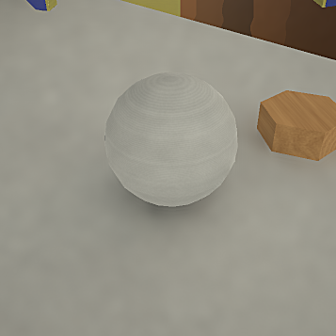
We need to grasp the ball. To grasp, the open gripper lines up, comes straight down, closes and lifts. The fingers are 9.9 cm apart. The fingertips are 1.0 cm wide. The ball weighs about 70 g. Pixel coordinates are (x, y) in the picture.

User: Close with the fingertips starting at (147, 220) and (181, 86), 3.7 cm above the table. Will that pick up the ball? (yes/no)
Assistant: yes
